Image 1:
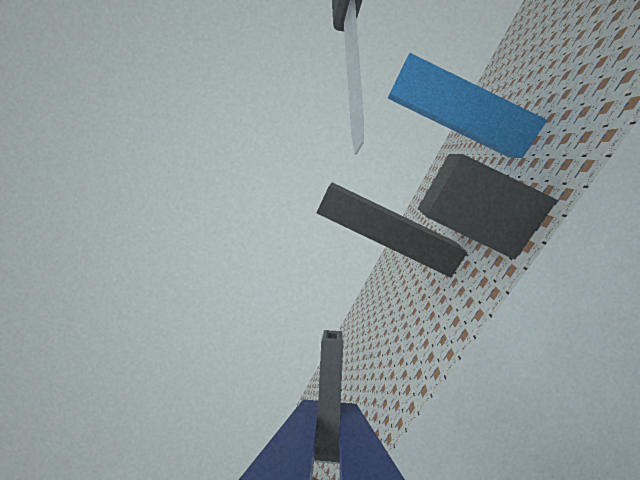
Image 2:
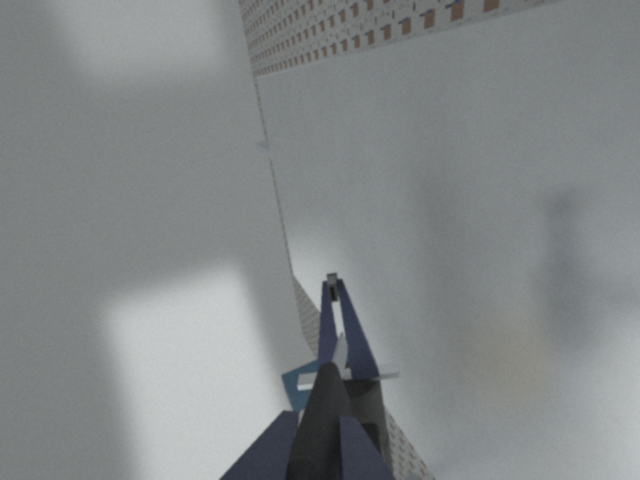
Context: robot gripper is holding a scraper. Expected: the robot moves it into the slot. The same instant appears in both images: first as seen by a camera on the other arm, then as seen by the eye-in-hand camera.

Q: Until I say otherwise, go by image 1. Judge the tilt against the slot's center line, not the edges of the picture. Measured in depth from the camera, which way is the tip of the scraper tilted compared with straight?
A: Toward the camera
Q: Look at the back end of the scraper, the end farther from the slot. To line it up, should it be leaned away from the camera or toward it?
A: Toward it
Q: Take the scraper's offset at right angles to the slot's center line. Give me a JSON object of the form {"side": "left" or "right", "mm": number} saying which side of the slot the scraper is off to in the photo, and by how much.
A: {"side": "right", "mm": 6}
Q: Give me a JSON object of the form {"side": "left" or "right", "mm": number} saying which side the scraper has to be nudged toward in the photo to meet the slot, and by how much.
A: {"side": "left", "mm": 6}
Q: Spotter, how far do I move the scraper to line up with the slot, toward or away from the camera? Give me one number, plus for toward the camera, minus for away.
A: -11 mm
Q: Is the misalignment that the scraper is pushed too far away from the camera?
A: No
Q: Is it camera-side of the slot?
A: Yes.
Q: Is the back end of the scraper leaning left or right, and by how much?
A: Left, 6°
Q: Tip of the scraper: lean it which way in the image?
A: Left
